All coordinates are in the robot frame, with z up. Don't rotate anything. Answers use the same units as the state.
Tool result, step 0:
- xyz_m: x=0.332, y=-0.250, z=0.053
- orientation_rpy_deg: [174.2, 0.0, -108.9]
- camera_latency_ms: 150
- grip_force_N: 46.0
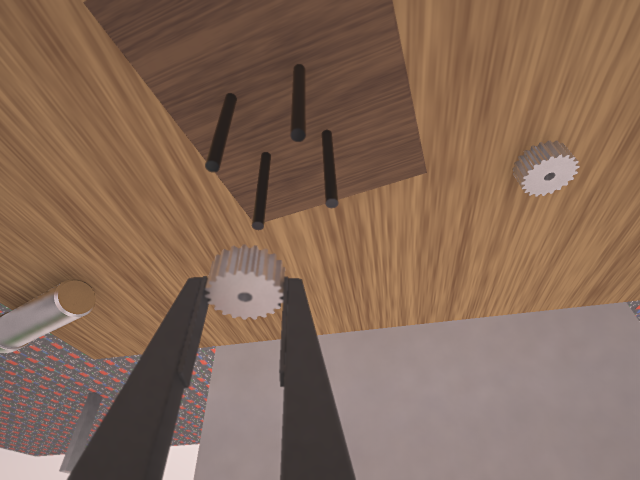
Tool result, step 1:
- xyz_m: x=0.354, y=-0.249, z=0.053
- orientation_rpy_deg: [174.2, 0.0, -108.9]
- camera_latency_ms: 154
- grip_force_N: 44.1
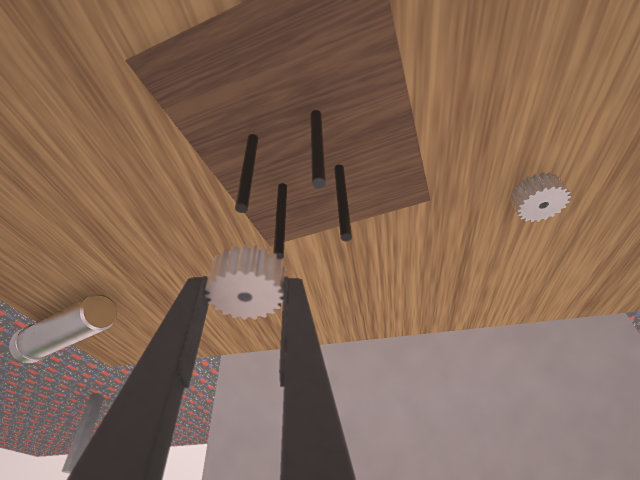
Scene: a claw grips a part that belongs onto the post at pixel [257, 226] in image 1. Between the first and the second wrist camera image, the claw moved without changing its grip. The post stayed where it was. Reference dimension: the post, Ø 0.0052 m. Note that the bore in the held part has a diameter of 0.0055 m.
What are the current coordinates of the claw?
x=0.354, y=-0.249, z=0.053
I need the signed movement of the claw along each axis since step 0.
x=0.022, y=0.001, z=0.000
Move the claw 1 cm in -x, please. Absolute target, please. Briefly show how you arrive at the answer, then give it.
Now at x=0.354, y=-0.249, z=0.053
Move by x=-0.010, y=0.000, z=0.000
x: 0.354 - 0.010 = 0.344
y: -0.249 + 0.000 = -0.249
z: 0.053 + 0.000 = 0.053
Final answer: x=0.344, y=-0.249, z=0.053
